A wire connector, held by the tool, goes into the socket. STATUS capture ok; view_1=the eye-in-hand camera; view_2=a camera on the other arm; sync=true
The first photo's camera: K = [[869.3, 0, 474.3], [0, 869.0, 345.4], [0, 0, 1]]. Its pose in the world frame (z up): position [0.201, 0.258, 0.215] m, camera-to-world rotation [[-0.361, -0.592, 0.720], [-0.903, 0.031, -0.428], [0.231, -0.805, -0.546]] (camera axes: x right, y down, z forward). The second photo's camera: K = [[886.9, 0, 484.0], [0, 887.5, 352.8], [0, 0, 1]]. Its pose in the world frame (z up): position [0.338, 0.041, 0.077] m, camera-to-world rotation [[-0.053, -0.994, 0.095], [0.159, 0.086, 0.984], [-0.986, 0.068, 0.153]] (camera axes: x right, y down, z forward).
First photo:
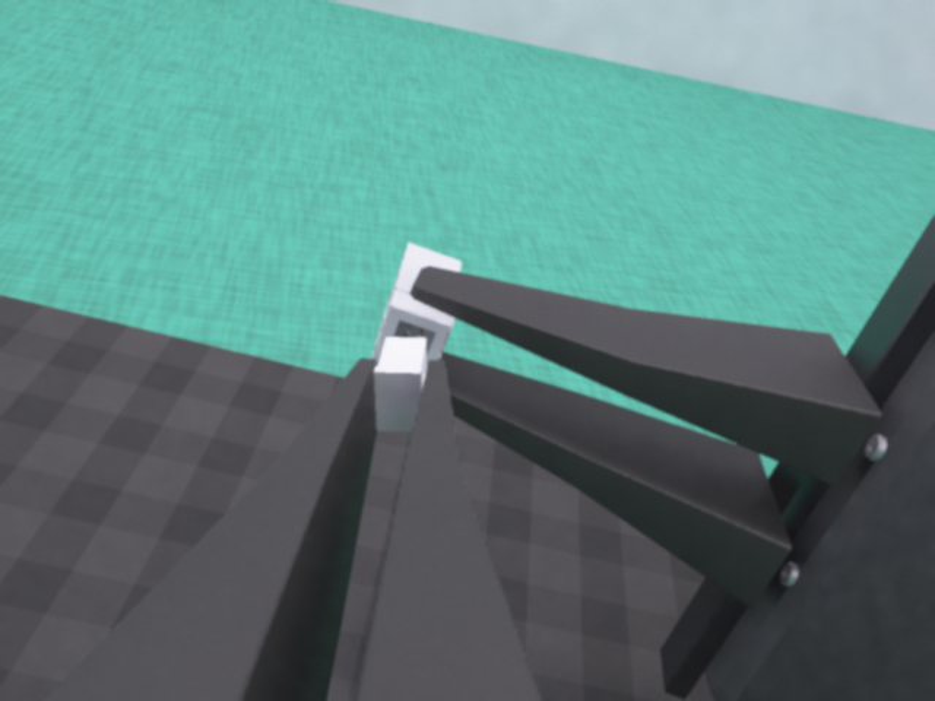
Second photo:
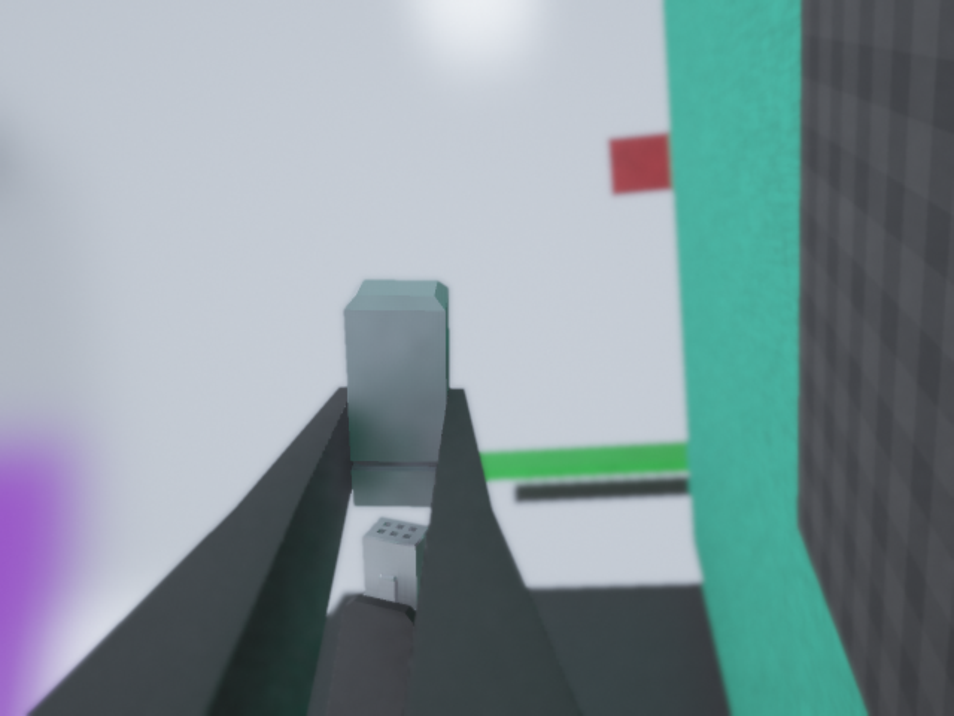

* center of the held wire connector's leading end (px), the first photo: [406, 361]
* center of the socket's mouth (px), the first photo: [409, 348]
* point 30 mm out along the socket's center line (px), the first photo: [392, 428]
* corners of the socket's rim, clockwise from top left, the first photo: [399, 319], [436, 332], [419, 376], [383, 364]
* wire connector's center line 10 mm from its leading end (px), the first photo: [401, 387]
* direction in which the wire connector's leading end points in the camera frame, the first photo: [0.03, -0.45, 0.89]
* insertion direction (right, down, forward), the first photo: [0.03, -0.44, 0.90]
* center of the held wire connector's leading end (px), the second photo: [397, 530]
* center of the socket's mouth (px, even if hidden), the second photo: [403, 489]
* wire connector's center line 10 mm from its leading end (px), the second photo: [398, 577]
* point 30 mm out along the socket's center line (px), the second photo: [407, 630]
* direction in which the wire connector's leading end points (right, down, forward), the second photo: [0.00, -0.94, -0.35]
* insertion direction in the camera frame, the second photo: [0.01, -0.94, -0.35]
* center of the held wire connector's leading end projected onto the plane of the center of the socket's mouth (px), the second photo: [395, 489]
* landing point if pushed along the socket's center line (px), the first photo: [411, 342]
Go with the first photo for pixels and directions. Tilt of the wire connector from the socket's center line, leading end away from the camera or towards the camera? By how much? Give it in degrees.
0°
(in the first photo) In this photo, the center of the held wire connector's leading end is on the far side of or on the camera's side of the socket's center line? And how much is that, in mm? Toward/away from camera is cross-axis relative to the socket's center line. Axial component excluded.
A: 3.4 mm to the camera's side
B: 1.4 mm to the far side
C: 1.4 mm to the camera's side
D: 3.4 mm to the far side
C
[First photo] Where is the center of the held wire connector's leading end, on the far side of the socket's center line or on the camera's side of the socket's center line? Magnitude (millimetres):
camera's side, 1.4 mm
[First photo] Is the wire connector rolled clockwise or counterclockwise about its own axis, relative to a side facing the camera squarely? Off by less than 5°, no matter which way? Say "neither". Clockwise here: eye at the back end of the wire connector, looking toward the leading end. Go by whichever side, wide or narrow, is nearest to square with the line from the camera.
counterclockwise
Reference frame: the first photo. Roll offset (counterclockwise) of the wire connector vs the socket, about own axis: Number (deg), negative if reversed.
19
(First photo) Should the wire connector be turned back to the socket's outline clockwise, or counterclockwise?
clockwise
